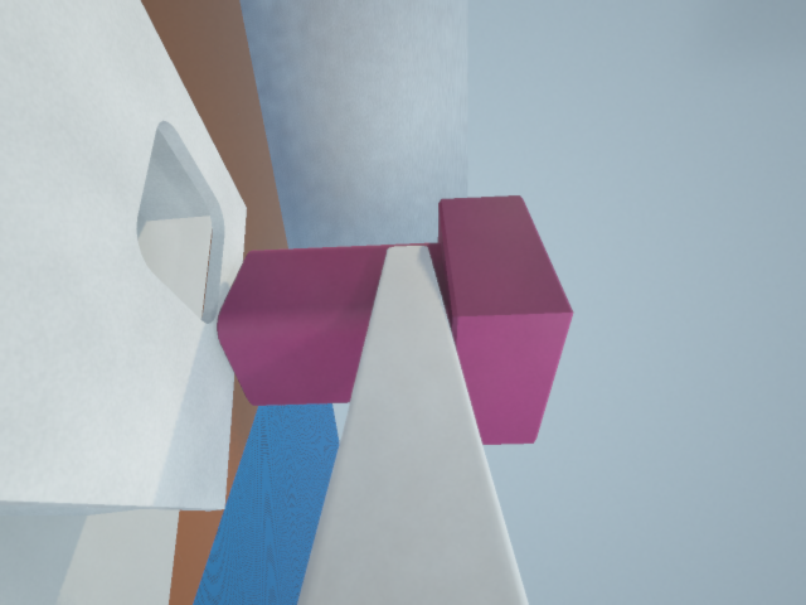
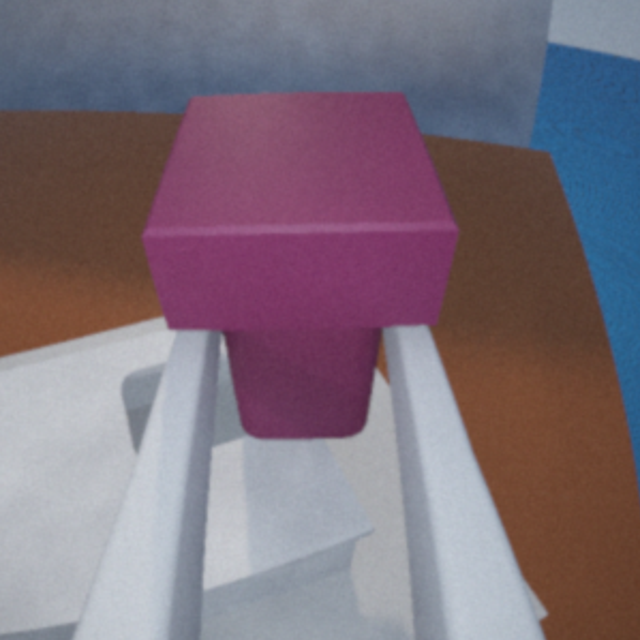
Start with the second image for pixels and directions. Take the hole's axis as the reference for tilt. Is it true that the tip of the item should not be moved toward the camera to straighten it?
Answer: No
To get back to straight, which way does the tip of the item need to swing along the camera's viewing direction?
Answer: Toward the camera
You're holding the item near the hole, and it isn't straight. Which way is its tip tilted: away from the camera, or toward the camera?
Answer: away
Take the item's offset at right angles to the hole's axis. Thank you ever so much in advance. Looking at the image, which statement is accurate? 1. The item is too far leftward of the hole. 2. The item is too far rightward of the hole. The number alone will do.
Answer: 2
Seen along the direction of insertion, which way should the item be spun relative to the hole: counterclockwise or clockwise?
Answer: It should be spun counterclockwise.
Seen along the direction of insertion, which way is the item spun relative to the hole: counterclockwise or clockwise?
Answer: It's spun clockwise.
